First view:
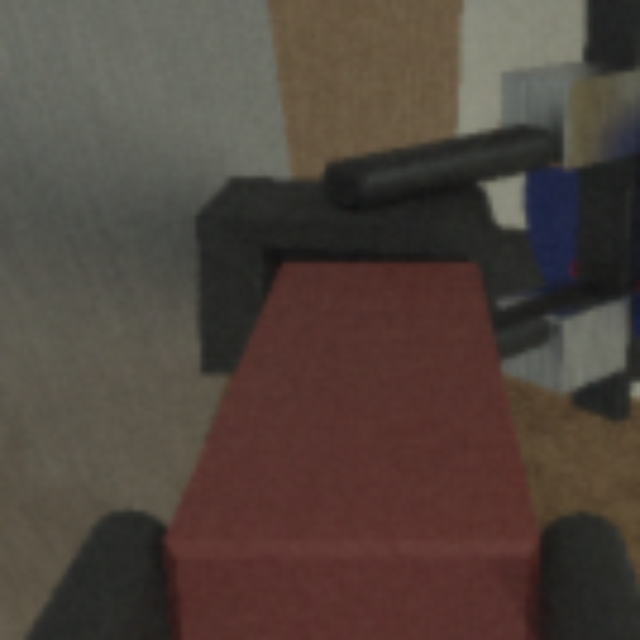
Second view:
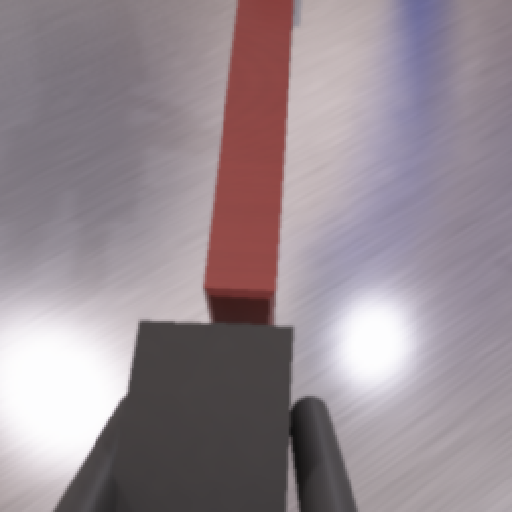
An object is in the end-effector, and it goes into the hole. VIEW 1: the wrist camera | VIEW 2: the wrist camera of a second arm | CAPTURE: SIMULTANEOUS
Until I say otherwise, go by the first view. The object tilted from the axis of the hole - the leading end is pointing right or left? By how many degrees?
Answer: 1 degree left
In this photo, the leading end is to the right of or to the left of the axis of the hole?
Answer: Right
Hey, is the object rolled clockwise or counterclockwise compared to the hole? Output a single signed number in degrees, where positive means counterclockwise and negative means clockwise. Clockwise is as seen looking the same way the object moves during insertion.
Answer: +2
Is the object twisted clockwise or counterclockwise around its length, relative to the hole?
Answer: Counterclockwise
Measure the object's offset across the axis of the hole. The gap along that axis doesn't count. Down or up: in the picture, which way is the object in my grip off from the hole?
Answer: up
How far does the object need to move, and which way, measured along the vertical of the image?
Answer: 2.4 mm toward the bottom
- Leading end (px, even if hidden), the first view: [380, 302]
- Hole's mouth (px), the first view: [364, 301]
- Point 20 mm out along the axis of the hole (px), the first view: [360, 329]
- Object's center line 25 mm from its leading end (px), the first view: [377, 338]
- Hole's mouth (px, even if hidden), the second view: [229, 368]
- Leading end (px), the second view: [241, 330]
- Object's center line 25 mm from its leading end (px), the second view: [248, 248]
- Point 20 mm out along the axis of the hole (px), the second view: [236, 301]
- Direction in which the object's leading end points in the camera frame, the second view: [-0.07, 0.93, -0.35]
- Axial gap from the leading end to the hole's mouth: 9.5 mm
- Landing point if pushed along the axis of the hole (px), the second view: [238, 364]
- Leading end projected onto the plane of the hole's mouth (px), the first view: [382, 290]
